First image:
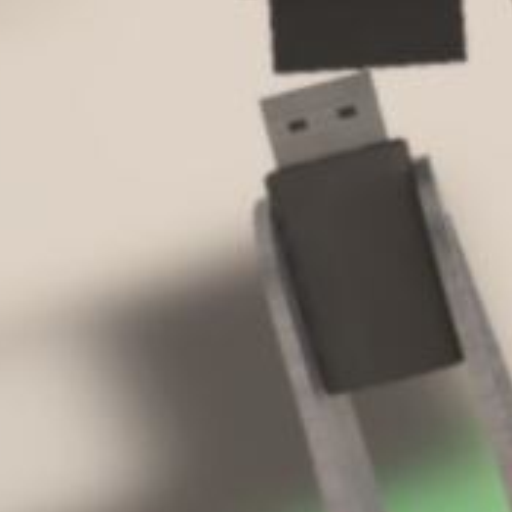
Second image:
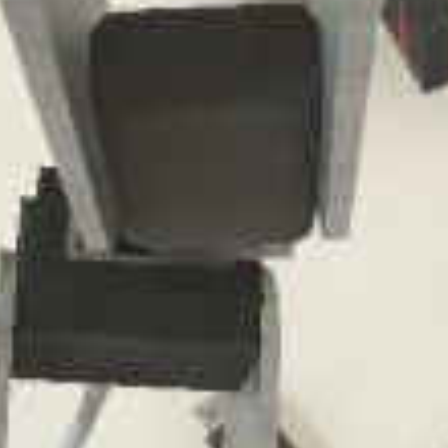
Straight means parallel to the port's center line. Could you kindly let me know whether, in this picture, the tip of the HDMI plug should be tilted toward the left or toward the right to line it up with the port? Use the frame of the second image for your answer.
The tip should be tilted toward the left.
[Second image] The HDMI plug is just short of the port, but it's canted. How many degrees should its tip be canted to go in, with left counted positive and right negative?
+10°
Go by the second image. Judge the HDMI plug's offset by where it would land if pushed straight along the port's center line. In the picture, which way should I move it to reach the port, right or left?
left
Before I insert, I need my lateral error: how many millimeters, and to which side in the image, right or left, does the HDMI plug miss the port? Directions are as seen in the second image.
7 mm, right
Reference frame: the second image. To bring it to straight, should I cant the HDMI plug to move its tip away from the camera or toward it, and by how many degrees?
Tip toward the camera, 6°
